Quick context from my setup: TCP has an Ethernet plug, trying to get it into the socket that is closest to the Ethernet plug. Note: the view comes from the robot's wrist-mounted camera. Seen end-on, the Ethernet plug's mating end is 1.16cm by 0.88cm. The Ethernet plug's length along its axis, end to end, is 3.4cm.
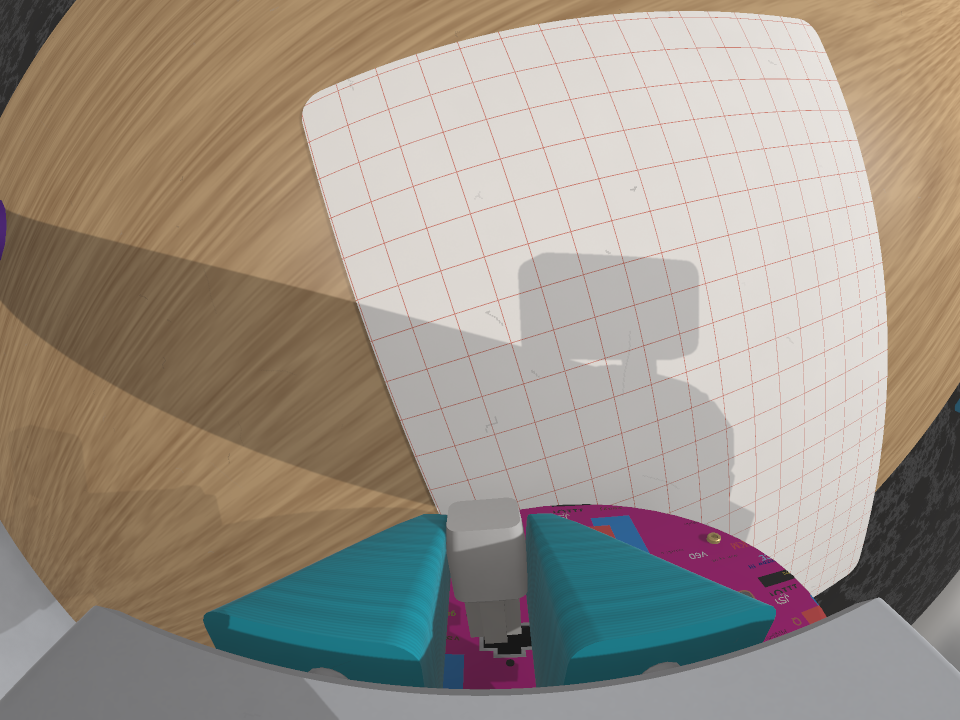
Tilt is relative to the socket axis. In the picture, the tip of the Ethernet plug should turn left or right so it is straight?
left

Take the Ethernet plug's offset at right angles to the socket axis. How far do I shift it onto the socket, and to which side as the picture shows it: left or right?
3.2 mm to the right

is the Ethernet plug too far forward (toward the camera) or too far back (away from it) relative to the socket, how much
too far forward, 2.1 mm

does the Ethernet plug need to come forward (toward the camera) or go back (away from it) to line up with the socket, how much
back, 2.1 mm
